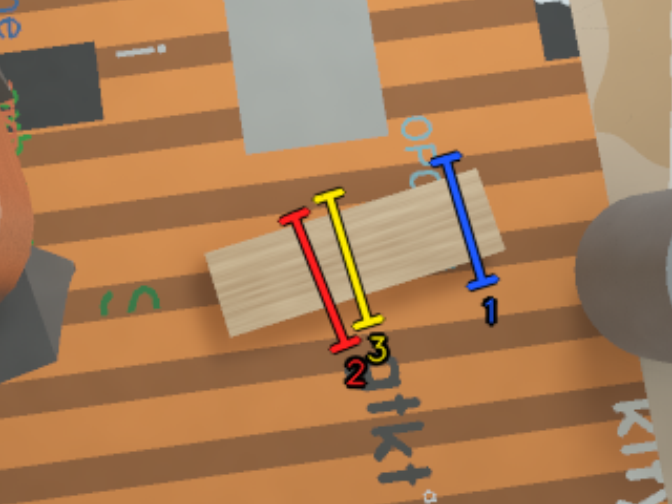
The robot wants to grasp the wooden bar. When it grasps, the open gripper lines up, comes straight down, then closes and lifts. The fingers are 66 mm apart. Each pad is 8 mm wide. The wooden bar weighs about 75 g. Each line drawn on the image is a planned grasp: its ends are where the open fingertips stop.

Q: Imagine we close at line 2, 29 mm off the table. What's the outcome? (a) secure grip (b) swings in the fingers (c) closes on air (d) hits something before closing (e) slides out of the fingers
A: c
